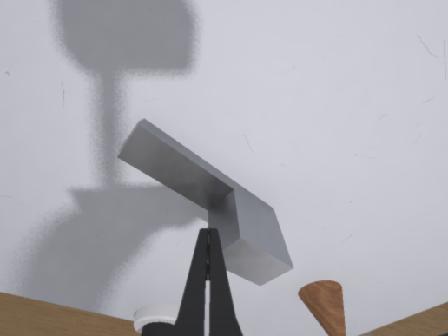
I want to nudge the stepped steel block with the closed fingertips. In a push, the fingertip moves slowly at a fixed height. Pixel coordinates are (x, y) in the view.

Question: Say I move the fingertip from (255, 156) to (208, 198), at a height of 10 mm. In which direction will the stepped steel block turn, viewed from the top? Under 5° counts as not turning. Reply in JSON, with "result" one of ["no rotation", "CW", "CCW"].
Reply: {"result": "CCW"}
